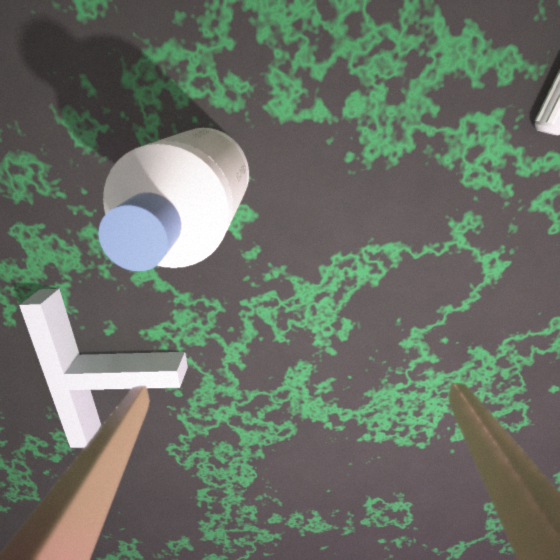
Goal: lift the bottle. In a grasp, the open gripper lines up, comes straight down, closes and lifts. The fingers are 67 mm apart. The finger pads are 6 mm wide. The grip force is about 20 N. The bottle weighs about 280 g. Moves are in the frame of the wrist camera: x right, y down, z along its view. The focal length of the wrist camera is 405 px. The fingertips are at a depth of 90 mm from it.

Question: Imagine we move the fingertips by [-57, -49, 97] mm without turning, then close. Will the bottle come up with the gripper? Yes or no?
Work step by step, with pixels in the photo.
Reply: Open fingertips: [93, 228] and [236, 225]
Their height above the table: 132 mm
Way in: clear.
The fingers overlap it by 25 mm from their tips.
Width at the pads: 28 mm
Once gripped, the pads press on it head-on.
Weight: about 280 g
Center of mass: [187, 190], 3 mm horizontally from the middle of where it's gripped
The pads can hold that.
Answer: Yes

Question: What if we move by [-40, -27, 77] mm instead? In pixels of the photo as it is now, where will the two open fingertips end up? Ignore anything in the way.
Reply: [112, 277] and [273, 274]

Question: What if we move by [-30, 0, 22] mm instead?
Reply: [65, 371] and [305, 369]

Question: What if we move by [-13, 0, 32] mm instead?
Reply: [139, 363] and [360, 361]

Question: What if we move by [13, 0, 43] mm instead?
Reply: [229, 357] and [434, 354]
